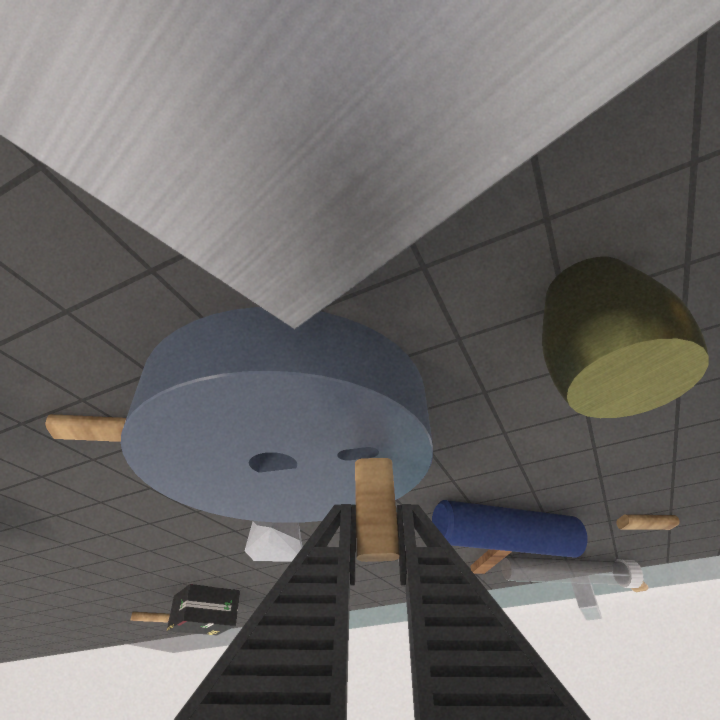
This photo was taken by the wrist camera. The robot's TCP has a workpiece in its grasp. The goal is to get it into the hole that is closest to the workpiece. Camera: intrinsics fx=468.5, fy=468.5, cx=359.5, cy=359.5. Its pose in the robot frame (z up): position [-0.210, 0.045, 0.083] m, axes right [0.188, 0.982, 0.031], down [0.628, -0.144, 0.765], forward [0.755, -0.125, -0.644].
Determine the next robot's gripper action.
Tilt the workpiece's rear end 4° away from the camera, pivoting on its tip. Turn it 10° counterclockwise, as seen from its rear end. Shift the workpiece 4.1 mm left and 1.0 mm towards the camera. Then slide it straight in.

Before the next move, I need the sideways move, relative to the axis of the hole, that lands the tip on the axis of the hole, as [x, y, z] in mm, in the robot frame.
[-1.6, -3.9, 0.0]

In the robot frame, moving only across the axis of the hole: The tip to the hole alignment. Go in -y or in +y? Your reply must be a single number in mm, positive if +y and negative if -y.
-3.9

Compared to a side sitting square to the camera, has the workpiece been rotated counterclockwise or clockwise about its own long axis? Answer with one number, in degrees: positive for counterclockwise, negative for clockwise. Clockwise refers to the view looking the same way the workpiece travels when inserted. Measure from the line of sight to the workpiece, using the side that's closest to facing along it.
-1

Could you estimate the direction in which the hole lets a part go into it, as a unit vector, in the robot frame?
[0.00, 0.00, -1.00]

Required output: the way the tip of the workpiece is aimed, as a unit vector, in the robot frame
[0.07, 0.00, -1.00]
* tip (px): [373, 462]
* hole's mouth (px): [358, 453]
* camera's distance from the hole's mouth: 13.0 cm
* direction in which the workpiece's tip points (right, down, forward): [-0.02, -0.72, 0.69]
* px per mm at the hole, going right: 3.7
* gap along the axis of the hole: 2.4 mm
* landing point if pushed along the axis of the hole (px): [373, 455]
